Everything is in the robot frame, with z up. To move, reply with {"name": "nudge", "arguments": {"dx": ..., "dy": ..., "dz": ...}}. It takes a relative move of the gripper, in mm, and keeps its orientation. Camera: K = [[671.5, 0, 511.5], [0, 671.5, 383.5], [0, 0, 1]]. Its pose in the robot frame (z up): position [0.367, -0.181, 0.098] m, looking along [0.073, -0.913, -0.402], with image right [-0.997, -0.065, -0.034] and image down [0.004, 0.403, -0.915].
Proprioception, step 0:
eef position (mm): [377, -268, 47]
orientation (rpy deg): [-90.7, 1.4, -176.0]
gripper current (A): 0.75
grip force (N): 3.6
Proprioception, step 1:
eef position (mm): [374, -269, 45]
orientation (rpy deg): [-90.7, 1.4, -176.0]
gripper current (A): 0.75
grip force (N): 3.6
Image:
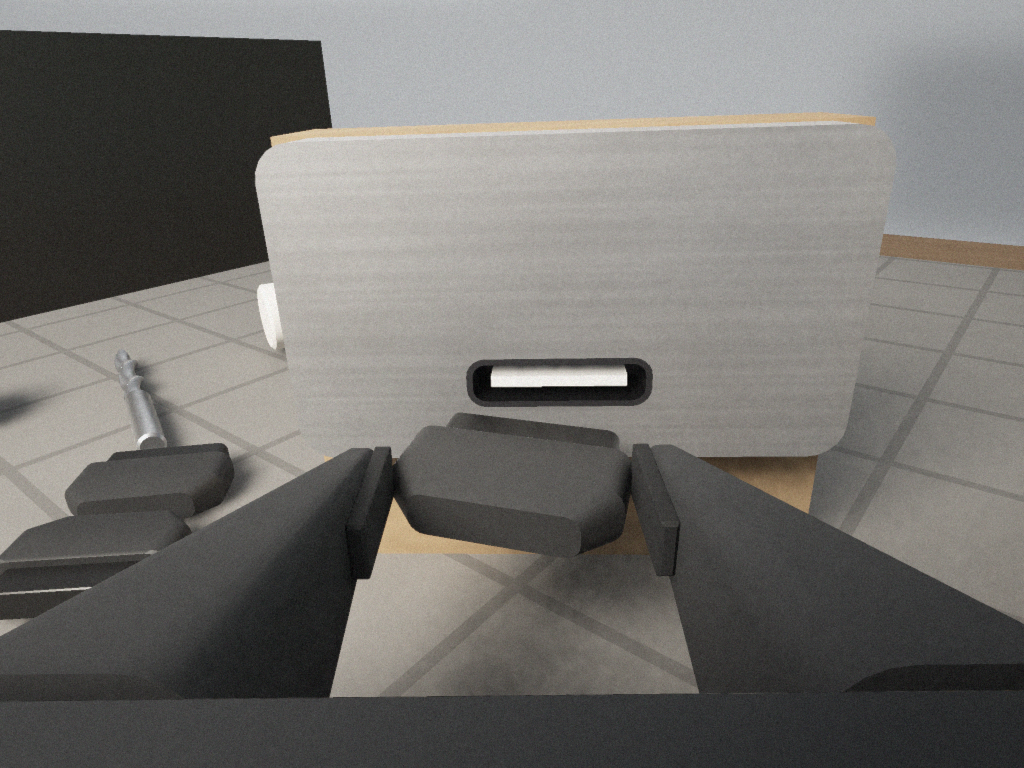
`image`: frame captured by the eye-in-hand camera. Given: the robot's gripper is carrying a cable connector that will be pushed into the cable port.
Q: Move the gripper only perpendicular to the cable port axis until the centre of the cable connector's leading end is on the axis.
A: {"name": "nudge", "arguments": {"dx": -5, "dy": 0, "dz": 8}}
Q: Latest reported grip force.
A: 3.6 N
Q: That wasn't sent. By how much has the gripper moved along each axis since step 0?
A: [-3, -1, -2]
